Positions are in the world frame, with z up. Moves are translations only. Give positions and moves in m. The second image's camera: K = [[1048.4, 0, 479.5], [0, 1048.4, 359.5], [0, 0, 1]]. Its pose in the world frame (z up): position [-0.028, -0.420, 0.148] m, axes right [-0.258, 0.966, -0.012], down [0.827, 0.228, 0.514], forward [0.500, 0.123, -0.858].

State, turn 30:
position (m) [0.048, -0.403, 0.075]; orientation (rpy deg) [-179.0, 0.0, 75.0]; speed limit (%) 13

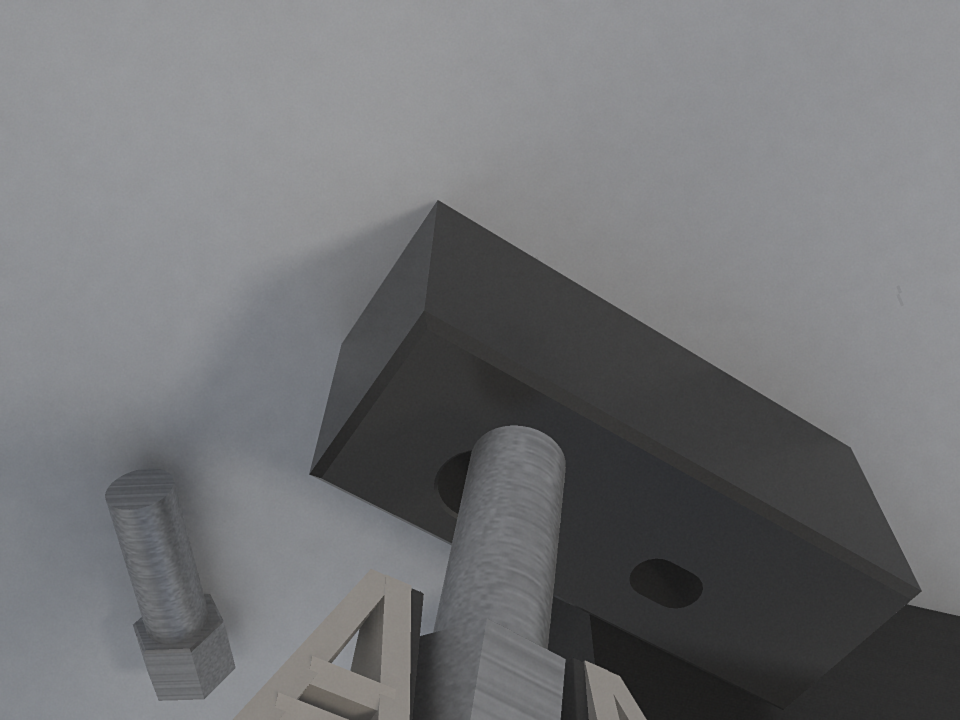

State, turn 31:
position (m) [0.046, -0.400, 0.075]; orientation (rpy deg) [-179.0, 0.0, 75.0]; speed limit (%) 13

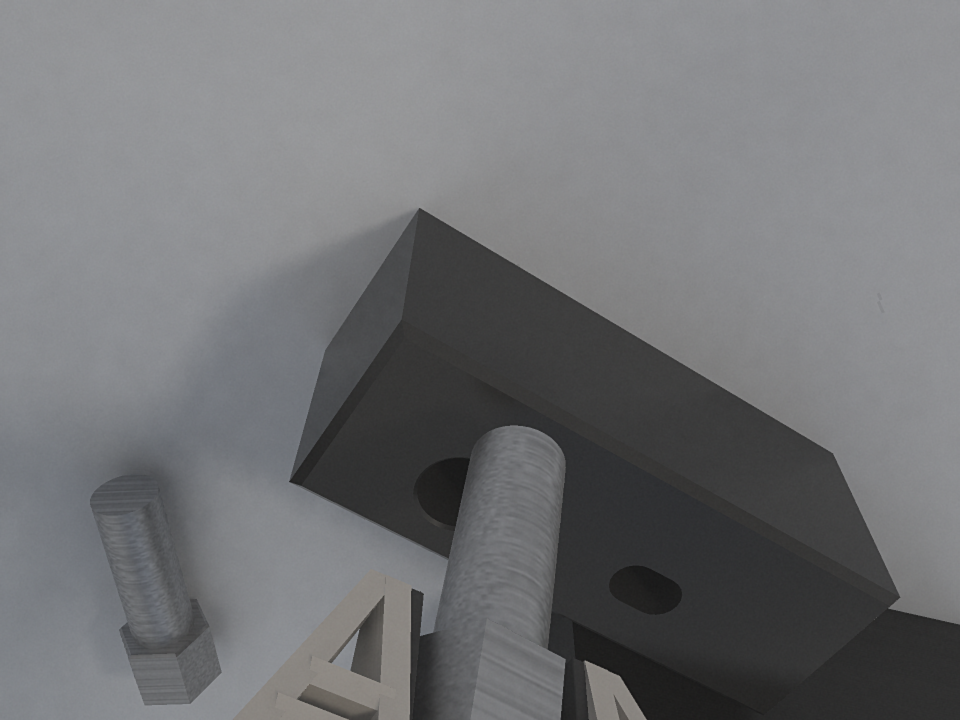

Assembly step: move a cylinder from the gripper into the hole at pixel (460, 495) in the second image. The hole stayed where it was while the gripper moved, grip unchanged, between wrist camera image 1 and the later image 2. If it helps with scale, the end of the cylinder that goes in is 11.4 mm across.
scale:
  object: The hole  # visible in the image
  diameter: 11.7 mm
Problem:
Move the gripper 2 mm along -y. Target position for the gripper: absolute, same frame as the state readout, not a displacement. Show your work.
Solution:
Now at [0.046, -0.400, 0.075]
Move by [0.000, -0.002, 0.000]
x: 0.046 + 0.000 = 0.046
y: -0.400 - 0.002 = -0.402
z: 0.075 + 0.000 = 0.075
=> [0.046, -0.402, 0.075]
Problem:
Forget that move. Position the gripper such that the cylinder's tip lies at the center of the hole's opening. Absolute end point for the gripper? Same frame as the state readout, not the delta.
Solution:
[0.061, -0.404, 0.064]
